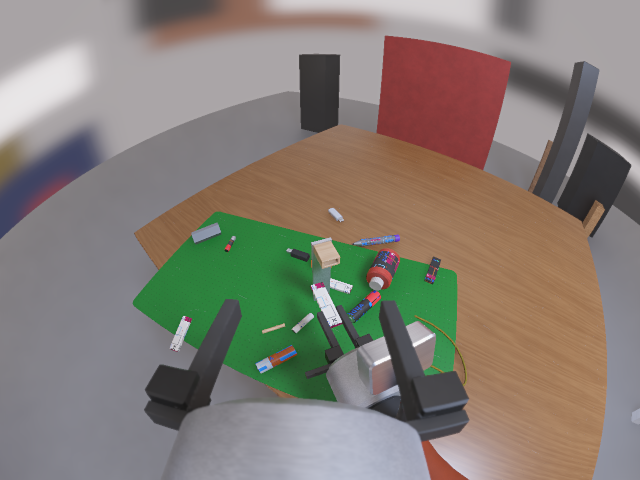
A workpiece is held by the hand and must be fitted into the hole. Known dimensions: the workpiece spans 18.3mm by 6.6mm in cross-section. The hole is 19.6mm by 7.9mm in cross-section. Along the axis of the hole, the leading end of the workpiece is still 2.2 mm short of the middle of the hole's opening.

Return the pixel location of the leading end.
[316, 284]

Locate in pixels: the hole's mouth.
[331, 263]

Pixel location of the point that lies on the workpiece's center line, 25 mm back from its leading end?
[323, 298]

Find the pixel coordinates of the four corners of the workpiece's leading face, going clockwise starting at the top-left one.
[310, 285], [322, 281], [322, 284], [310, 288]

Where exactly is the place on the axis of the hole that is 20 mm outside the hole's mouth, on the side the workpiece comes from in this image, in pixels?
[337, 273]

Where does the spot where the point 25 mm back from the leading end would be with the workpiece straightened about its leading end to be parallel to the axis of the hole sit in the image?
[323, 298]

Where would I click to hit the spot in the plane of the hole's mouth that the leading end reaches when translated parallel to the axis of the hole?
[316, 283]

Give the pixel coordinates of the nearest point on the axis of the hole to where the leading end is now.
[331, 264]
